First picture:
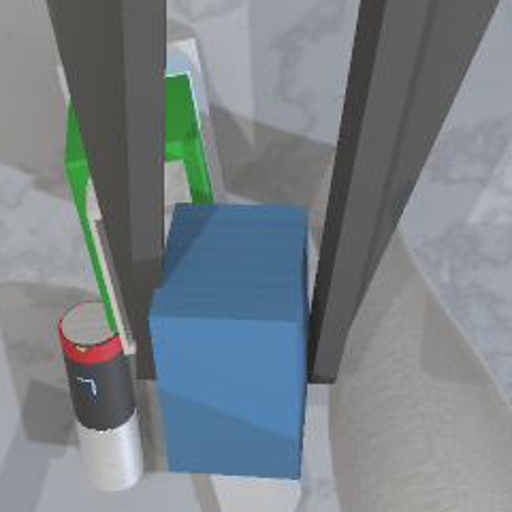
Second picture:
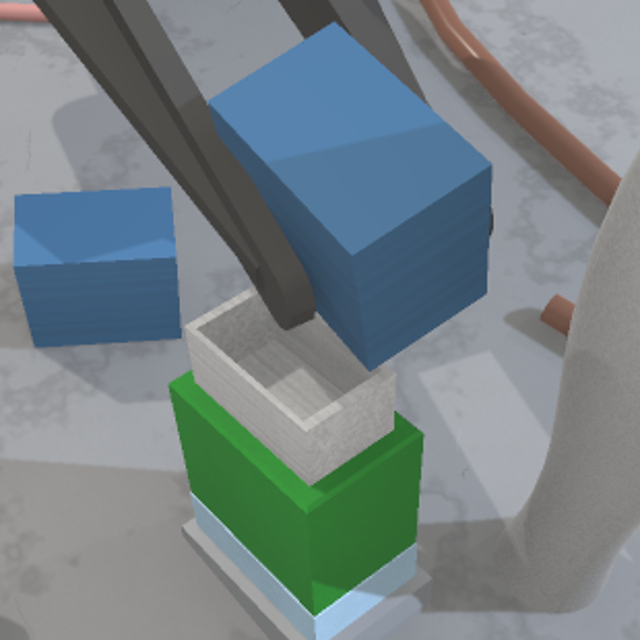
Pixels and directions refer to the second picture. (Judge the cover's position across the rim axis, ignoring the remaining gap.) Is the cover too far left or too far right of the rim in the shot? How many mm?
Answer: Right, 10.5 mm
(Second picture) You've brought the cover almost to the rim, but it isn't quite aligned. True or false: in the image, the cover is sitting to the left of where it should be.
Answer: False
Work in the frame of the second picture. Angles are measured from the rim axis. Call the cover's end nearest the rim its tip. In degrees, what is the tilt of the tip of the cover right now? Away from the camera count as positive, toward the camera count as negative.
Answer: +13°
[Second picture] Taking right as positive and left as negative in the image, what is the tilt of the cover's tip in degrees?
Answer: 6°
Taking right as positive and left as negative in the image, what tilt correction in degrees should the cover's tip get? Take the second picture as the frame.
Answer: -6°
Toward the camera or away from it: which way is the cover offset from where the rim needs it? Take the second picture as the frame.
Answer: Away
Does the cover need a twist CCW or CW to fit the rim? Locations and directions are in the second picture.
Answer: It needs a 7° twist CCW.
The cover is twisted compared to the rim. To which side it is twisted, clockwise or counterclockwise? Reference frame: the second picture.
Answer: Clockwise
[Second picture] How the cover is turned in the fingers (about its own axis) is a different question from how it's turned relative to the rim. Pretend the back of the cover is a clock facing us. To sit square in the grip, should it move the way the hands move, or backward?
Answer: It should move the way the hands move, 6°.
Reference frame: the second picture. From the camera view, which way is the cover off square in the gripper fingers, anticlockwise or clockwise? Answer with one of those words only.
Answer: anticlockwise
